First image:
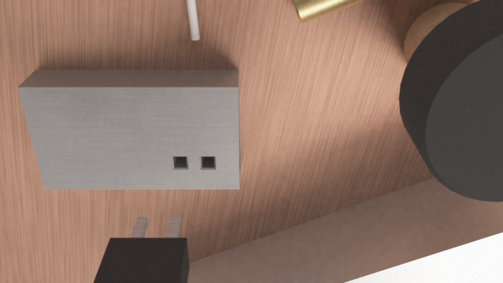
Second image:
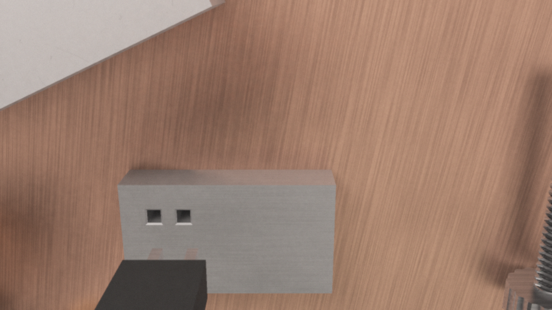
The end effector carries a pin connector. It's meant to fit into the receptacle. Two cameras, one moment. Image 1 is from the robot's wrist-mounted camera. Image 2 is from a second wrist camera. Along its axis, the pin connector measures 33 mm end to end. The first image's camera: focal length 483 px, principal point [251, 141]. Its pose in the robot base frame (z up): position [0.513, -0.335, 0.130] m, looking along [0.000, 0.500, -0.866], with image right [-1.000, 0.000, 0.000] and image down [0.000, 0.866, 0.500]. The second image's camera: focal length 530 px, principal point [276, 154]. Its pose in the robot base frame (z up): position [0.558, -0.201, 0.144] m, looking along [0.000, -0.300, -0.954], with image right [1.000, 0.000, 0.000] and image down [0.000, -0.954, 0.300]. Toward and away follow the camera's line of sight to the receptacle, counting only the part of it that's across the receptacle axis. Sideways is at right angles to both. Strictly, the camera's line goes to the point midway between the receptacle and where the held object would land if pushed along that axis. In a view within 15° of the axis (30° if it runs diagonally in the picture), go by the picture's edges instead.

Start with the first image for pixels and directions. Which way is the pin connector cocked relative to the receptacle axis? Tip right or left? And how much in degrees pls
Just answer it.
0 deg

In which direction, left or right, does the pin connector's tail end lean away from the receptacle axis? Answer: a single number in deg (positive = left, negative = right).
0

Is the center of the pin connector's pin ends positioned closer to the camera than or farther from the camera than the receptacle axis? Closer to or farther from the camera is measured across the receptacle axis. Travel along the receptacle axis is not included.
Farther

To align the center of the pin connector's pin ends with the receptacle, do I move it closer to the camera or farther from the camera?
Closer

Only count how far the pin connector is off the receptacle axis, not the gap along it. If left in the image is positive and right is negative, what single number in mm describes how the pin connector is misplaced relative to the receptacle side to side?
+6 mm

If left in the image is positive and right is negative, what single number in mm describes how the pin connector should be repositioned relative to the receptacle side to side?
-6 mm
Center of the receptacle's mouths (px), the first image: [193, 163]
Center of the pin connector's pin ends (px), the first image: [159, 220]
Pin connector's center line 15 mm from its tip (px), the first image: [147, 264]
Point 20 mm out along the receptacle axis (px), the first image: [185, 206]
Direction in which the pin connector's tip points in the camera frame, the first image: [0.00, -0.50, 0.87]
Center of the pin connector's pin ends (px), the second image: [175, 252]
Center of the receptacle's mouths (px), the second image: [168, 217]
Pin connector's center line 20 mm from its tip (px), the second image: [156, 302]
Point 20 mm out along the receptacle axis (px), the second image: [152, 252]
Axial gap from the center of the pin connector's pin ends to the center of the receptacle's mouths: 24 mm
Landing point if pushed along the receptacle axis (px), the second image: [191, 211]
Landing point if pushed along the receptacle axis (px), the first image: [172, 168]
